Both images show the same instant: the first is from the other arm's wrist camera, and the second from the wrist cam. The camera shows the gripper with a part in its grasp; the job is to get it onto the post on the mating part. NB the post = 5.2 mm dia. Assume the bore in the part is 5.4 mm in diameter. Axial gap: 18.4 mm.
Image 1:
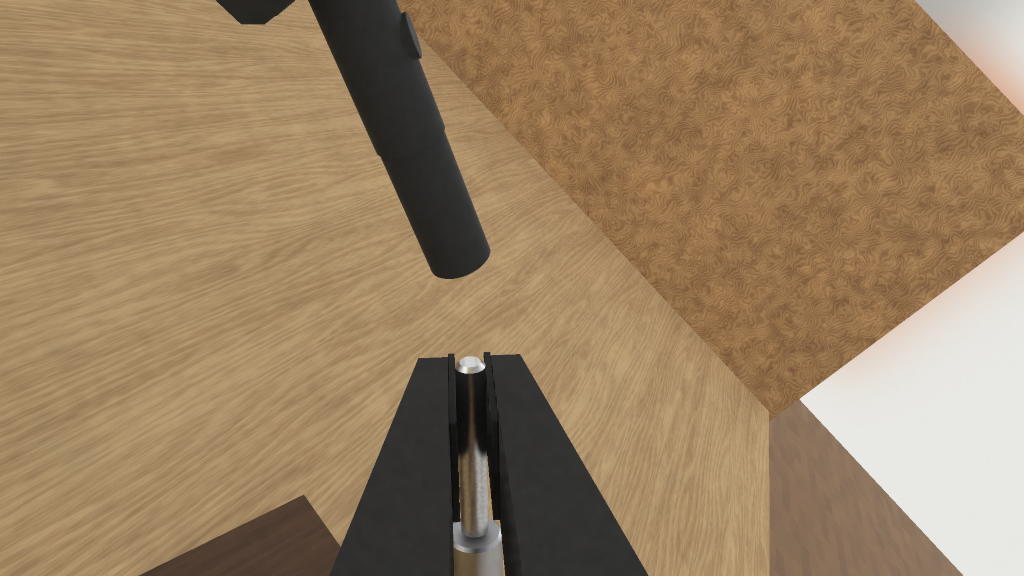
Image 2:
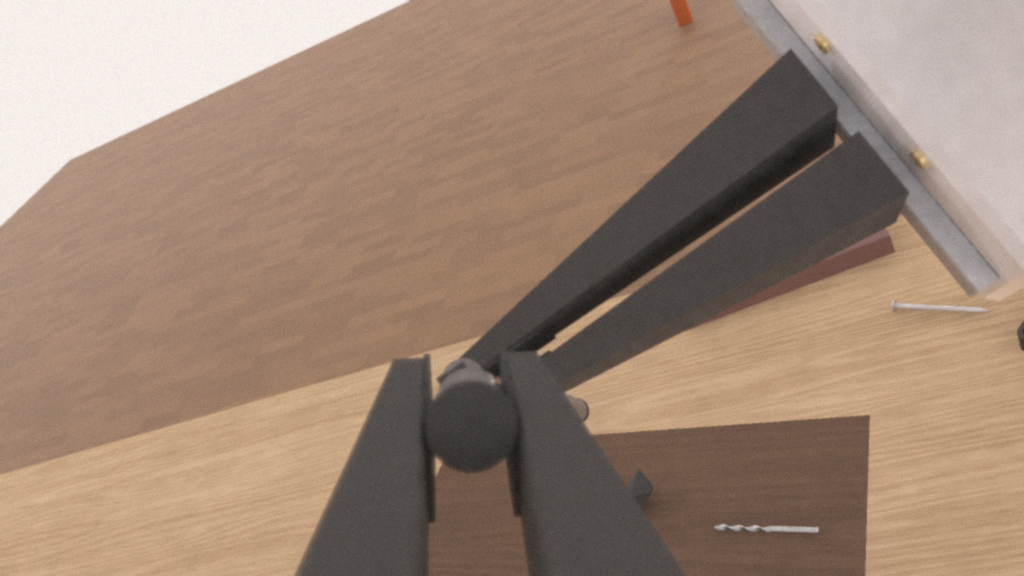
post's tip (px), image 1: [470, 361]
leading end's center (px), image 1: [461, 260]
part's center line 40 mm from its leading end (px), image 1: [363, 25]
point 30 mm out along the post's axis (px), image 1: [465, 192]
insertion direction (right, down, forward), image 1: [0.00, 0.90, 0.44]
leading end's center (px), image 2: [463, 379]
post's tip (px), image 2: [483, 381]
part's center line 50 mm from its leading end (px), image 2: [467, 402]
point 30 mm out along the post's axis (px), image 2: [448, 369]
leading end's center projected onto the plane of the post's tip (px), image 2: [483, 385]
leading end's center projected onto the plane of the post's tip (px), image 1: [464, 360]
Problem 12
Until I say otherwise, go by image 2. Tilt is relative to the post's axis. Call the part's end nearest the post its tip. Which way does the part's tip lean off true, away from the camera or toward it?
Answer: Away
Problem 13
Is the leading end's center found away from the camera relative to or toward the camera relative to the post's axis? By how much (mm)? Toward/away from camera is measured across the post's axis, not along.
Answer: toward, 0.4 mm
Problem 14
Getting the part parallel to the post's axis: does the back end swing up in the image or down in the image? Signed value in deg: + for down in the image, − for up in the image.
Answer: -4
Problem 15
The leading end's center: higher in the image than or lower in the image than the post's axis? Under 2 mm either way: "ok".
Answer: ok
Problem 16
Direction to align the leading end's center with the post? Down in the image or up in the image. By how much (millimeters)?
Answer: up, 1.1 mm
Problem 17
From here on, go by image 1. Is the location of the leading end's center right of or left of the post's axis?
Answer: left
